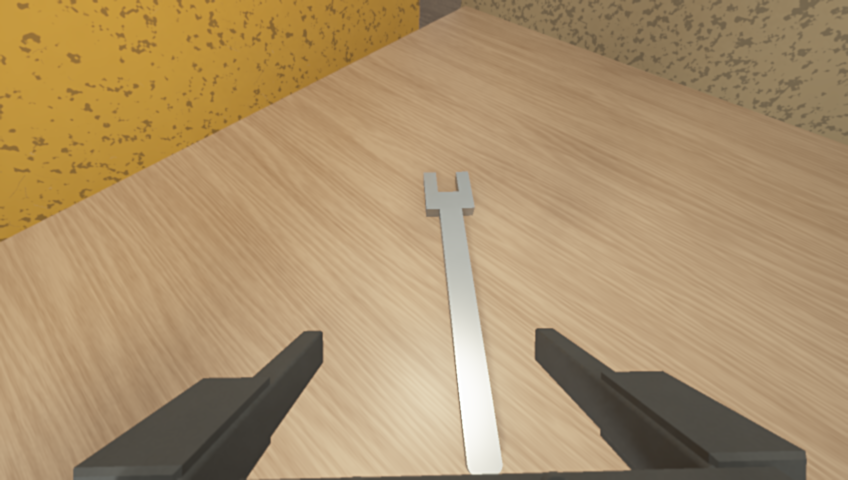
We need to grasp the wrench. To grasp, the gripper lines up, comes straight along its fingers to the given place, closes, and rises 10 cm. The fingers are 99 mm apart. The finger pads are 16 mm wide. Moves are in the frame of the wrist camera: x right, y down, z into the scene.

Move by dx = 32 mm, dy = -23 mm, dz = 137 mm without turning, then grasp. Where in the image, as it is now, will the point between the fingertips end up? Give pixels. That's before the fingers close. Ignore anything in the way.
[462, 269]

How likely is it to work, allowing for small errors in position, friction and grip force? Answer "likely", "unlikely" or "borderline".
likely
